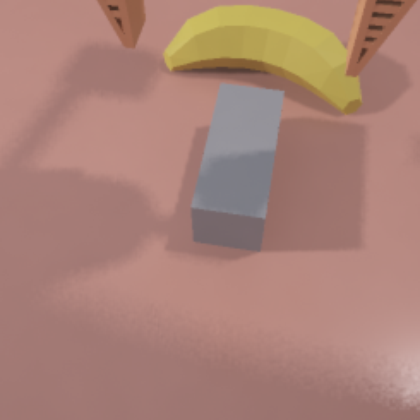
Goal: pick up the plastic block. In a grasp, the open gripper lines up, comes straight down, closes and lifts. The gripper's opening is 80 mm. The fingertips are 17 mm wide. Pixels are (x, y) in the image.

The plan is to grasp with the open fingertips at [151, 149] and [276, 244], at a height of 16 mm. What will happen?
It's held firmly, and lifts cleanly.
